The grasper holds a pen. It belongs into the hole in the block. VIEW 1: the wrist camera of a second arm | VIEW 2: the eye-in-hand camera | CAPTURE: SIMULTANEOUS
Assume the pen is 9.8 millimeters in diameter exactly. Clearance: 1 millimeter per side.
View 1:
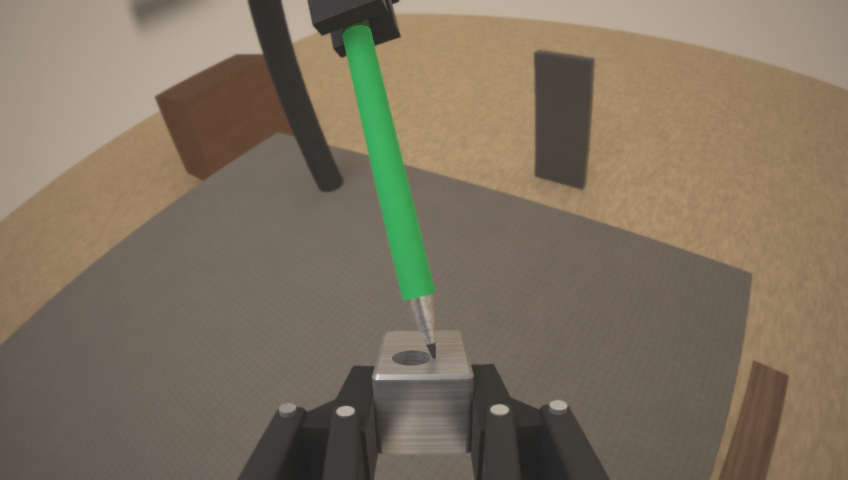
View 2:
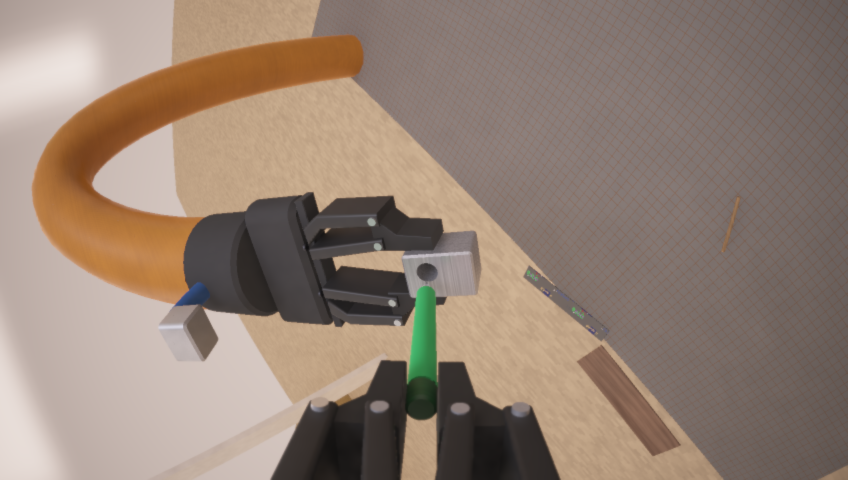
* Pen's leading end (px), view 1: [434, 358]
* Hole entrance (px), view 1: [411, 357]
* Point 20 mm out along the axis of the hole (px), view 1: [410, 292]
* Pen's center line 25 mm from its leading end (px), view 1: [414, 275]
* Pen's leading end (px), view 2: [426, 283]
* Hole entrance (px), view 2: [427, 272]
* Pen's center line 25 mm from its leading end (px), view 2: [425, 299]
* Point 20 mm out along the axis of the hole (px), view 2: [419, 293]
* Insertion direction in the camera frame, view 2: [0.20, -0.45, 0.87]
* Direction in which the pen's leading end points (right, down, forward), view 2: [0.03, -0.21, 0.98]
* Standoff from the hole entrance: 0 mm
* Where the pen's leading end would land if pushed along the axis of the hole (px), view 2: [426, 282]
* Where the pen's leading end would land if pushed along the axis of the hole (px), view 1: [434, 359]

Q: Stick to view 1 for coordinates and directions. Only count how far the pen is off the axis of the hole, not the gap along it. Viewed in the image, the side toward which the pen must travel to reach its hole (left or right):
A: Left

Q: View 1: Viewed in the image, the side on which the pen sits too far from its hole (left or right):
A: Right

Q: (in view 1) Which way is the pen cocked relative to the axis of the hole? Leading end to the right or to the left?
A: Right

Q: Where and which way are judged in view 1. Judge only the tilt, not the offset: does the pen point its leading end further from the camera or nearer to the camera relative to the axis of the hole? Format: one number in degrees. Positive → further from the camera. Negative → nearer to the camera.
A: -13

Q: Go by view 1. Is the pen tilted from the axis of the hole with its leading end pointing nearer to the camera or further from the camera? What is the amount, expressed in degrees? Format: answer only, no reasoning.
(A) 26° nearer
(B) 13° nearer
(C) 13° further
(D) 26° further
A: B
